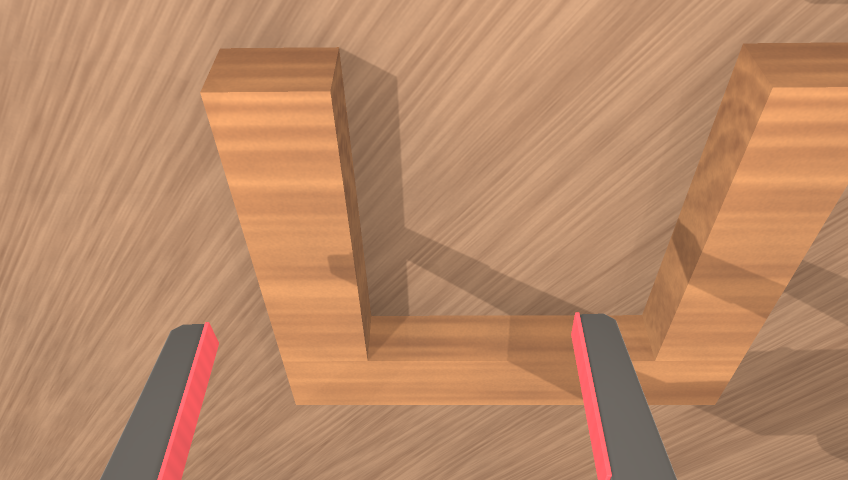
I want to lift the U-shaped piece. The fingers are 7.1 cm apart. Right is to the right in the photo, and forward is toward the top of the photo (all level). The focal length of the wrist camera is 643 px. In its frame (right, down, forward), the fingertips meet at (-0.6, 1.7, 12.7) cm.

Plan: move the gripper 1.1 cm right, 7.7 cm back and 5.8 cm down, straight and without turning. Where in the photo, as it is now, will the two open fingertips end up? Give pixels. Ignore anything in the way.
(335, 327) and (541, 321)

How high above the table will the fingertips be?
-0.8 cm

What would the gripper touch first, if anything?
The U-shaped piece

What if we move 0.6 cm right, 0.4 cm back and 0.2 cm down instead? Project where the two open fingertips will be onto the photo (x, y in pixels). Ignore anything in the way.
(251, 336) and (599, 327)

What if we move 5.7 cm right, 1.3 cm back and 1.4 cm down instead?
(489, 316) and (807, 308)
